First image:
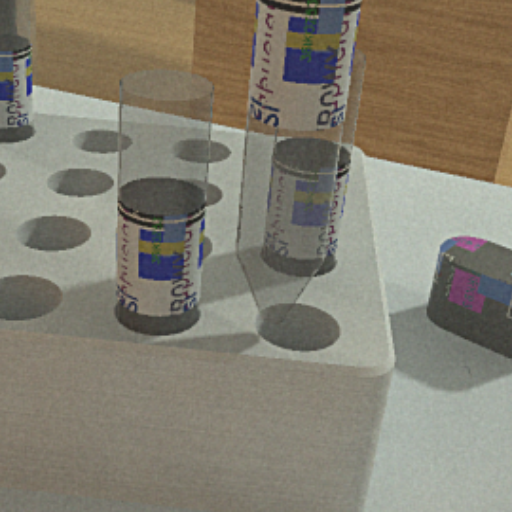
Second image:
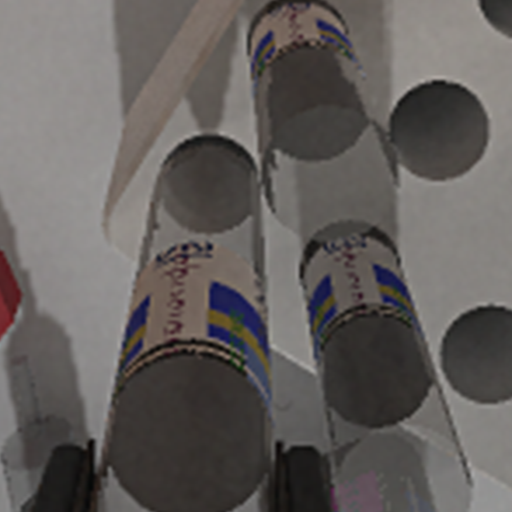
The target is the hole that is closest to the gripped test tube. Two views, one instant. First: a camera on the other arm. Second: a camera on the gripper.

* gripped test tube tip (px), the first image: (272,318)
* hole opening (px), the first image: (297,326)
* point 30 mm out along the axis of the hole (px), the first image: (310,231)
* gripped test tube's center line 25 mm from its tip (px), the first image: (281,239)
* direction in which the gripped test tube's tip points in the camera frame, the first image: [-0.06, 0.85, 0.52]
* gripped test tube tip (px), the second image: (210,157)
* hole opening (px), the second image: (209,184)
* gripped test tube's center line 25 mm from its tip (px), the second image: (206,209)
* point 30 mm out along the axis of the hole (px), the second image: (207,253)
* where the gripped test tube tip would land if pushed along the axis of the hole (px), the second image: (210,148)
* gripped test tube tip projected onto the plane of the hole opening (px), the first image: (270,332)
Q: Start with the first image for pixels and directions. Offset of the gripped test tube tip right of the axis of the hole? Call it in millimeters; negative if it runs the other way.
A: -7.2
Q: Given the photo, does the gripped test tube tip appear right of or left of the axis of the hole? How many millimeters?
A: 7.2 mm left
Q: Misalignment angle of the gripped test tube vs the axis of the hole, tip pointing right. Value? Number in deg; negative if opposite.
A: 0
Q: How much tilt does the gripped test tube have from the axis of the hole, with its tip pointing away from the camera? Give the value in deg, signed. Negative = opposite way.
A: 2
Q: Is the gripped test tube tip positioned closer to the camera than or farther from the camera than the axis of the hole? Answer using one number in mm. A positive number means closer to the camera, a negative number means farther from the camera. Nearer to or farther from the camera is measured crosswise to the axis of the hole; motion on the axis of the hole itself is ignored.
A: 4.7
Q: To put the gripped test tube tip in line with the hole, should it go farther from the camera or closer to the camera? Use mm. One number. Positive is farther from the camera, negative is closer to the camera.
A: 4.7
